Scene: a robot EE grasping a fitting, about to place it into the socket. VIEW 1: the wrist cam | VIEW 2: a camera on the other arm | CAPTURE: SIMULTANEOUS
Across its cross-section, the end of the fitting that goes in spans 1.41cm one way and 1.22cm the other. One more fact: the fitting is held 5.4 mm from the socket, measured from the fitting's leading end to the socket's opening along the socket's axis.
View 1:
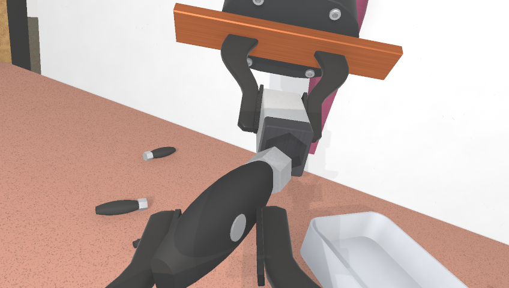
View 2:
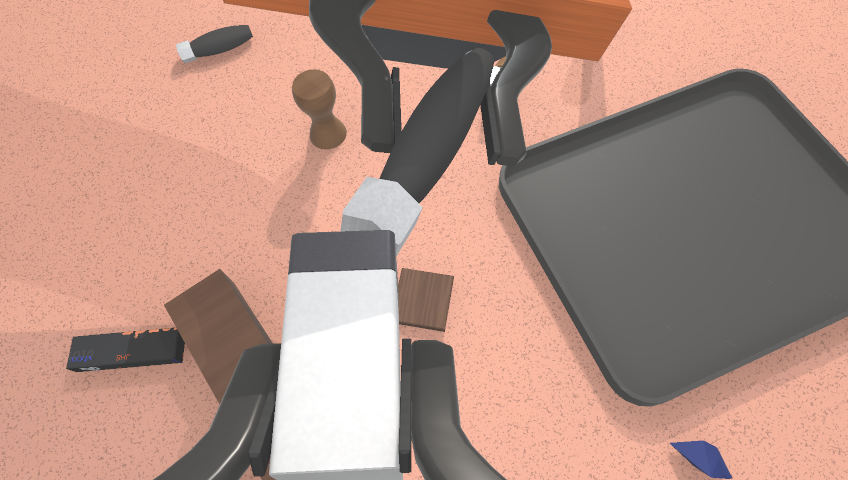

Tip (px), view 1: [275, 164]
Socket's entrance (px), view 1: [284, 152]
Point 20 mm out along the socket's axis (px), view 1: [290, 188]
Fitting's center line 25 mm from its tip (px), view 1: [236, 203]
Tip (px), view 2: [368, 237]
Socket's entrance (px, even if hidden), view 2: [349, 258]
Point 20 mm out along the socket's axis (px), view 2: [351, 171]
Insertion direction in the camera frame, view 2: [0.05, 0.85, -0.52]
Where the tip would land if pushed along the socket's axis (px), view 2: [368, 263]
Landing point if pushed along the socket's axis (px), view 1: [274, 156]
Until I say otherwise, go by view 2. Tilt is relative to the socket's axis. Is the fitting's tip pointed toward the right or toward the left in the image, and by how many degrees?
Toward the left, 29°
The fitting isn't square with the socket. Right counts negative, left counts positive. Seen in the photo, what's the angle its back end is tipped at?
-29°
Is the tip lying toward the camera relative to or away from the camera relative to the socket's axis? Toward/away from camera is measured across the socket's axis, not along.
Away
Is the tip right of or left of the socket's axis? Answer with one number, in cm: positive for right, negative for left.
0.34
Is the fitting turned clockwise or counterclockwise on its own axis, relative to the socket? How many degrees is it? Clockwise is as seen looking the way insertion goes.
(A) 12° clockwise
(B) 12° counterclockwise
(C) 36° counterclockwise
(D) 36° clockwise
B
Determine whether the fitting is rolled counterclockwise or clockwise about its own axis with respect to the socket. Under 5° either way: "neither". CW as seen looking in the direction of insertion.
Counterclockwise
